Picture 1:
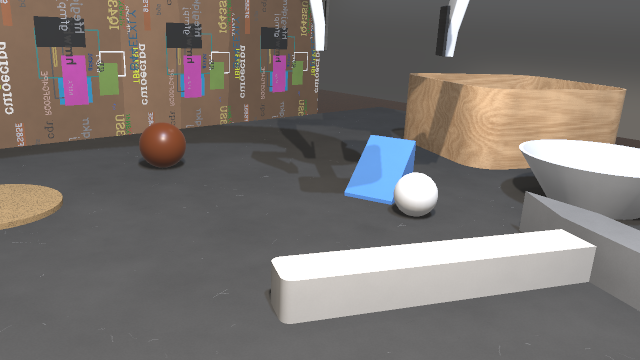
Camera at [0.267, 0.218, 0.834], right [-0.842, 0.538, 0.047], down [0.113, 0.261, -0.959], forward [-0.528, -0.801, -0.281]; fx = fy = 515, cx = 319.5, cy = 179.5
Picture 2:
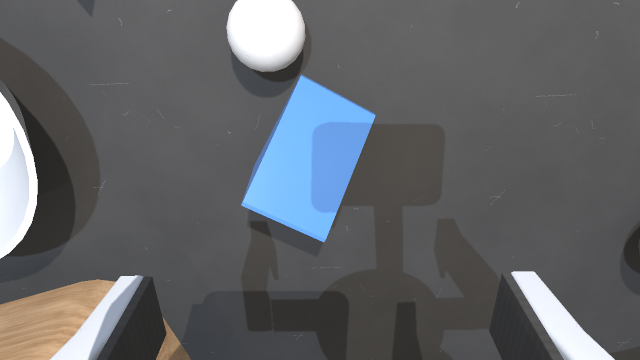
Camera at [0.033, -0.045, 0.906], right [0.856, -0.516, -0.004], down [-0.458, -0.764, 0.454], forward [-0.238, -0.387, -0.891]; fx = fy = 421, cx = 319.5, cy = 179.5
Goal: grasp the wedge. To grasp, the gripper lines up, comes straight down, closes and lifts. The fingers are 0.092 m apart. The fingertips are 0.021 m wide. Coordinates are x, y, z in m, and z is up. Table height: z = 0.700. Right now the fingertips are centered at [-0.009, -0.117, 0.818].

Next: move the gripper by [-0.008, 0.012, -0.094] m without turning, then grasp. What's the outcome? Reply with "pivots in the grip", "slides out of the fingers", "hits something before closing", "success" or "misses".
slides out of the fingers

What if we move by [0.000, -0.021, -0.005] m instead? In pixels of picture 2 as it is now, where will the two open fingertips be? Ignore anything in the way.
[211, 337] and [512, 334]

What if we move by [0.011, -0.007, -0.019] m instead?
[221, 263] and [512, 259]

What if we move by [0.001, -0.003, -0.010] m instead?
[181, 285] and [489, 282]

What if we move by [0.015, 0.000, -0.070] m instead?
[245, 170] and [466, 167]

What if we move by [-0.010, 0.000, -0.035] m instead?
[172, 245] and [431, 242]

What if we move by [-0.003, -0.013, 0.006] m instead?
[175, 356] and [508, 354]

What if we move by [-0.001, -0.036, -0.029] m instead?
[250, 312] and [498, 309]
